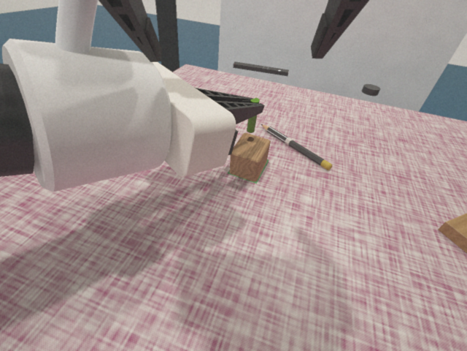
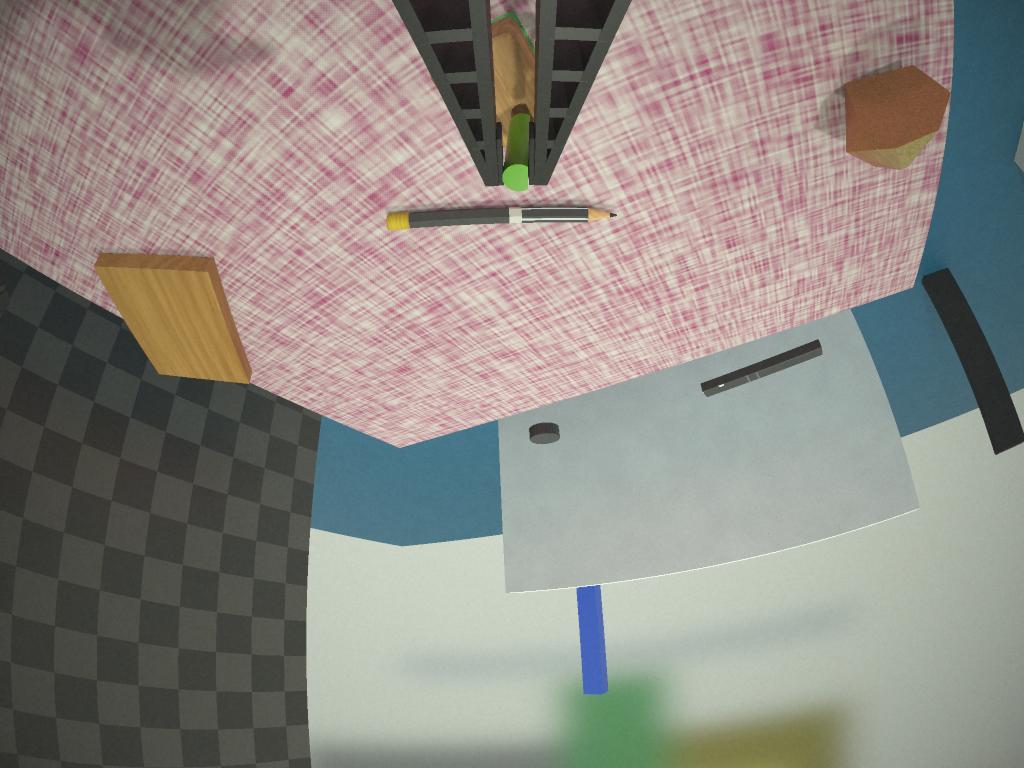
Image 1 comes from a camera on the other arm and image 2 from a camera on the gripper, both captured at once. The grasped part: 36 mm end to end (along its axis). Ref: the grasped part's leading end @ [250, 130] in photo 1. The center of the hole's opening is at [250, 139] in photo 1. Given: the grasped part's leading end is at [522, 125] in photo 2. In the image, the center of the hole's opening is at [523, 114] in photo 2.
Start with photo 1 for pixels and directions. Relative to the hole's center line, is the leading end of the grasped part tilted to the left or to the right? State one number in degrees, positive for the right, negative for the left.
-2
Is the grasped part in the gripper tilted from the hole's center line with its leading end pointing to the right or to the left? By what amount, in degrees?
2 deg left
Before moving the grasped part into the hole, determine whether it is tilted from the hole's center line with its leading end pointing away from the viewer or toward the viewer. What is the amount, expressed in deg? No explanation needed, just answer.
2 deg away
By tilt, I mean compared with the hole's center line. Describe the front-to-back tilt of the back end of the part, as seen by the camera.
Leaning toward the camera
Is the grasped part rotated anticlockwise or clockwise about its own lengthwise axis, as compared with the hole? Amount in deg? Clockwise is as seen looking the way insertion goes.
26 deg clockwise
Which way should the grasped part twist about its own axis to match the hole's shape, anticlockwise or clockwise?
Anticlockwise
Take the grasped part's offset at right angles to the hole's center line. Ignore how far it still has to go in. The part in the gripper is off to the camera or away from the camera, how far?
To the camera, 1 mm.
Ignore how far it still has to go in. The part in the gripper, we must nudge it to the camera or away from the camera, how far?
Away from the camera, 1 mm.
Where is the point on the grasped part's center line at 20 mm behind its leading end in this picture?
[252, 114]
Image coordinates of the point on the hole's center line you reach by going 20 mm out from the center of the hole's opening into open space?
[251, 123]
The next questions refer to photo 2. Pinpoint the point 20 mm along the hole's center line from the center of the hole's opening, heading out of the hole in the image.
[524, 138]
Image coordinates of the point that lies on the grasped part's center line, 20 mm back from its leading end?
[520, 151]
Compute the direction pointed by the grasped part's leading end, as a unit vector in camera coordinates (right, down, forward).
[0.05, -0.83, 0.56]
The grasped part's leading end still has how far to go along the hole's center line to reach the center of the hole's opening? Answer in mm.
12 mm
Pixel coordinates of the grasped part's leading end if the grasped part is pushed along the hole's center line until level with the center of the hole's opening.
[521, 111]
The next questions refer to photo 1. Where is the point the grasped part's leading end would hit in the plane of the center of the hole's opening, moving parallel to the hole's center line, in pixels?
[249, 139]
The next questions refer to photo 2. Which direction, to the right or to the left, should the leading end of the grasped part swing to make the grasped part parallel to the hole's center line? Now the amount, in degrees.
3 deg left
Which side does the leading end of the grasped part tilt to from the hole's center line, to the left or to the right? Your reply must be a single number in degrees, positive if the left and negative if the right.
-3
